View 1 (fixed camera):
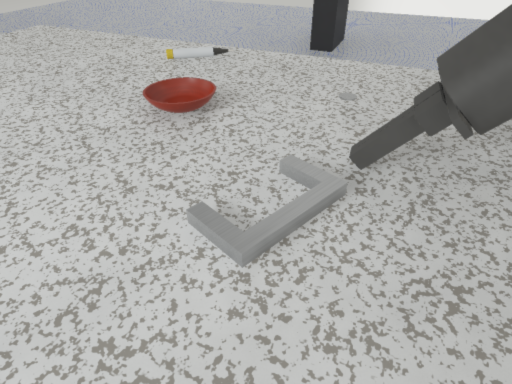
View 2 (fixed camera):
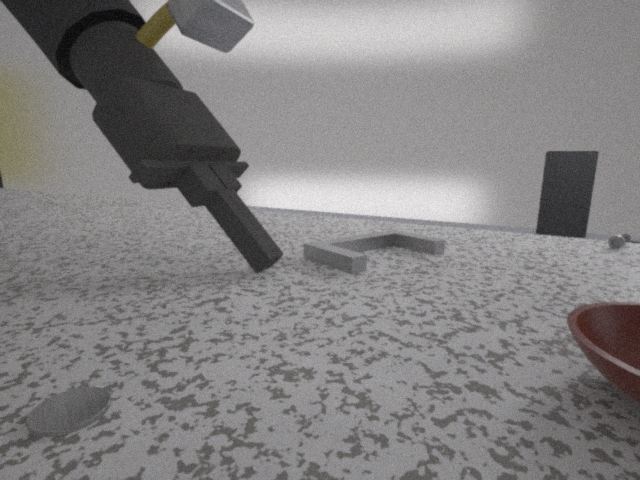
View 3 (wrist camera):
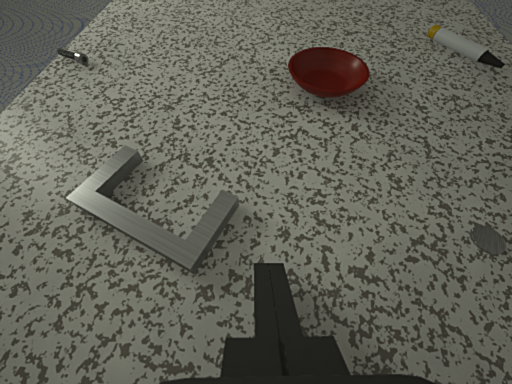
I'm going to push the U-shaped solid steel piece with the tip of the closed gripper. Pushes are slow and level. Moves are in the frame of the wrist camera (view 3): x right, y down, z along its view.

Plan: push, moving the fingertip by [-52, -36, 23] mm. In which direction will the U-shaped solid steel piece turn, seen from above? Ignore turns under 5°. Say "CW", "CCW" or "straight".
CCW

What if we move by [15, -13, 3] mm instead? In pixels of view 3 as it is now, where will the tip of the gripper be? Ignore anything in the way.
[290, 252]
